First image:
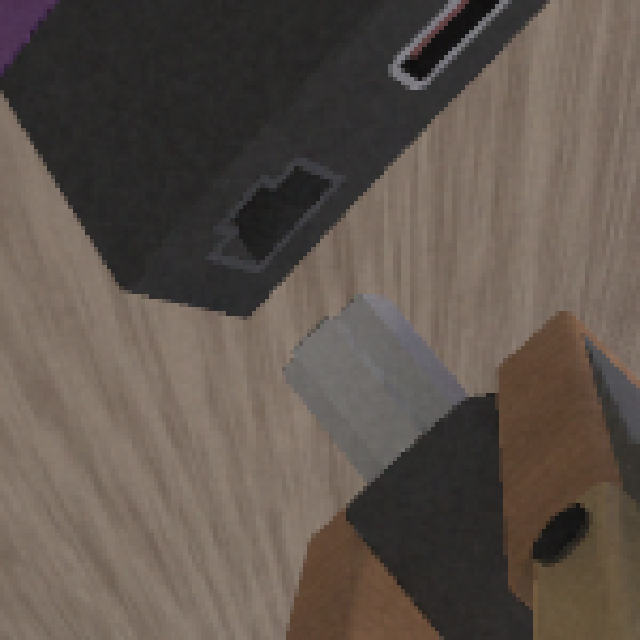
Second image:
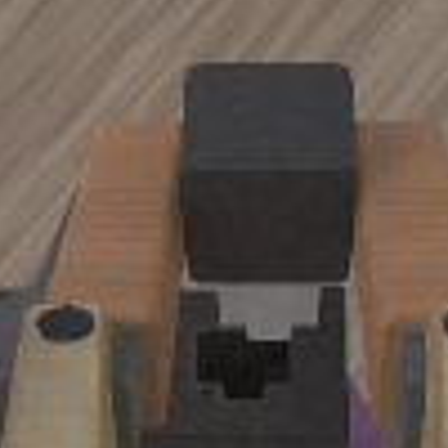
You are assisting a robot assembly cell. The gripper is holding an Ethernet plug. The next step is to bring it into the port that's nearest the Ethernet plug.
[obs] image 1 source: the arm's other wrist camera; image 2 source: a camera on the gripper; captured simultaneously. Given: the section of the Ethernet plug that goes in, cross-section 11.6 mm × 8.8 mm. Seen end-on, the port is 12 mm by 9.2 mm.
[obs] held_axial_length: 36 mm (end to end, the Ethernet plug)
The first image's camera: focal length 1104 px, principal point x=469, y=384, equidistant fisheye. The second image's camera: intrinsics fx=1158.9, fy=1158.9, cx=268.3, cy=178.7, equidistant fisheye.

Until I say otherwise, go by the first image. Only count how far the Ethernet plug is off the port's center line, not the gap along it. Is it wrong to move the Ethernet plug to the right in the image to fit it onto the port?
No
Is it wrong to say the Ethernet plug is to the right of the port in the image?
Yes
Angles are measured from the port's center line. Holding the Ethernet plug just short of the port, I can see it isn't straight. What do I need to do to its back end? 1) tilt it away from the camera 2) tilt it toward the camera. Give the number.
2
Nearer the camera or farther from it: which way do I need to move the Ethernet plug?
Nearer the camera.
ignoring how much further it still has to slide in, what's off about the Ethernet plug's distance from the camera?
it's too far
